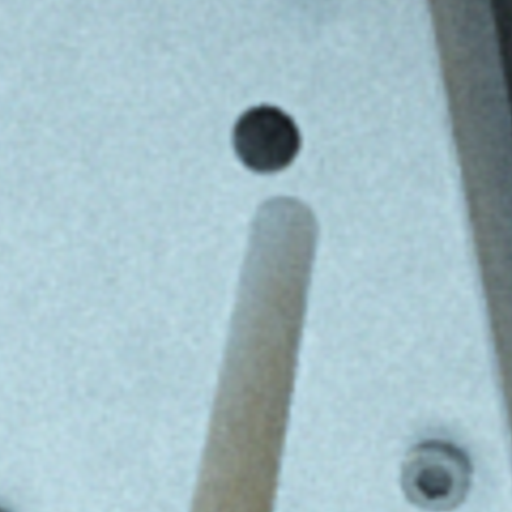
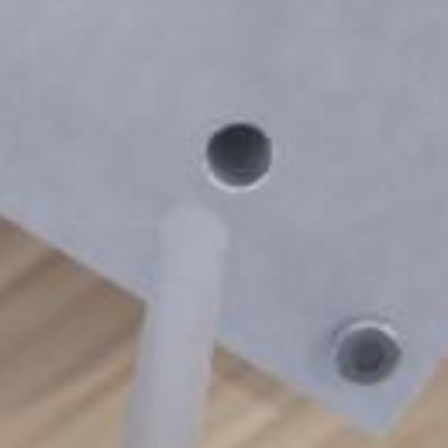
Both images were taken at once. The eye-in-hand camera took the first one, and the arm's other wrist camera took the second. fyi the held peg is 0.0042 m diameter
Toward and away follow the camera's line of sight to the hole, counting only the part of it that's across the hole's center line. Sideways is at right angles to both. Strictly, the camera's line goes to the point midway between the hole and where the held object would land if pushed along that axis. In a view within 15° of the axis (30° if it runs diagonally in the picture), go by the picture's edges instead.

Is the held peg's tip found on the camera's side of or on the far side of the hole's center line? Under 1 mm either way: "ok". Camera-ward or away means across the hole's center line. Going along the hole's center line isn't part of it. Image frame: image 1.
ok

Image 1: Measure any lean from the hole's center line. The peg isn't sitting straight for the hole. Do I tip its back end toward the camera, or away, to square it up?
Toward

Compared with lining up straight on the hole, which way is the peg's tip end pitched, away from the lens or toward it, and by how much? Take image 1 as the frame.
Toward the lens, 2°

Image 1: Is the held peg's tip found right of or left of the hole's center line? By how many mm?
4 mm right

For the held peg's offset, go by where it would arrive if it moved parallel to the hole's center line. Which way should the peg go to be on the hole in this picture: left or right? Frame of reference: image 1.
left
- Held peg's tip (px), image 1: (284, 227)
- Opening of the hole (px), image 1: (266, 140)
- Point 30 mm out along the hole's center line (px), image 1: (170, 288)
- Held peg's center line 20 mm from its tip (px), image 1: (258, 369)
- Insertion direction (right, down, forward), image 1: [0.11, -0.50, 0.86]
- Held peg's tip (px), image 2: (193, 237)
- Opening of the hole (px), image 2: (239, 157)
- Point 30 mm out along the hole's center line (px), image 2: (281, 364)
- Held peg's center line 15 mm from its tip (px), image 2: (175, 345)
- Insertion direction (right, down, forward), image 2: [-0.12, -0.58, 0.80]
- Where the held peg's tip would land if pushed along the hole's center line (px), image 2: (181, 166)
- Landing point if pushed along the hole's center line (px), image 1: (314, 176)

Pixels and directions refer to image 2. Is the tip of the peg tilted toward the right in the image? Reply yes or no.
yes

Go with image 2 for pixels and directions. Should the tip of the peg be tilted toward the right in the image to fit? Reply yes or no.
no

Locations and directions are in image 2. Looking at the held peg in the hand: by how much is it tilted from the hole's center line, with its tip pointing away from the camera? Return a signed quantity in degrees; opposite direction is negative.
+1
